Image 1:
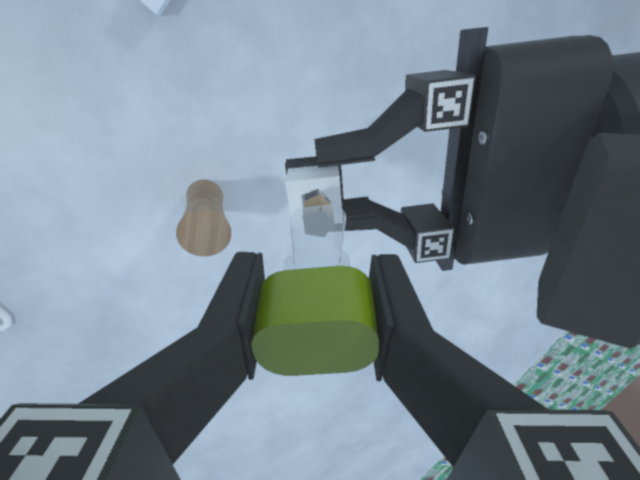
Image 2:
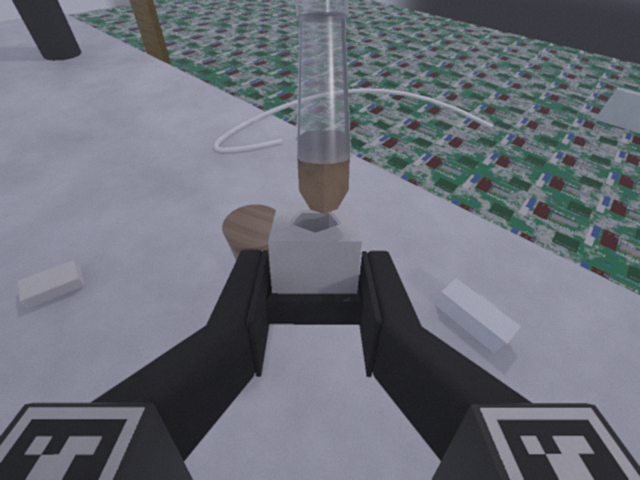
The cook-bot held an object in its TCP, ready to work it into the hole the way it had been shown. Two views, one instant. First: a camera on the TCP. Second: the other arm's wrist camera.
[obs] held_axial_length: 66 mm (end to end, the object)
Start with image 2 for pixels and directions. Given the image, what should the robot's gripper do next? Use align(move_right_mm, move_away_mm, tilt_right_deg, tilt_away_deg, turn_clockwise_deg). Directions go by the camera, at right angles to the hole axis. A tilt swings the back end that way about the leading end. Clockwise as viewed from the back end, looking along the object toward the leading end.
align(-1.9, 1.4, 2, 0, 0)
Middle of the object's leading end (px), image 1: (317, 202)
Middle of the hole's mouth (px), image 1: (315, 203)
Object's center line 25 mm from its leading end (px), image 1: (317, 239)
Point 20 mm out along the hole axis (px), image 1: (313, 228)
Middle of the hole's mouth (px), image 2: (315, 219)
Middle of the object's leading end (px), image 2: (323, 207)
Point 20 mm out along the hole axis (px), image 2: (316, 133)
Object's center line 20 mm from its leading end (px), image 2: (322, 115)
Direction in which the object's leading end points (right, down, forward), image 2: [0.02, 0.86, 0.51]
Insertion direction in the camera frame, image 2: [-0.02, 0.86, 0.51]
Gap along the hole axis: 3.7 mm
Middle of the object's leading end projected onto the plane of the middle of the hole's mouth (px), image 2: (323, 222)
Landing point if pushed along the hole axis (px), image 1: (318, 198)
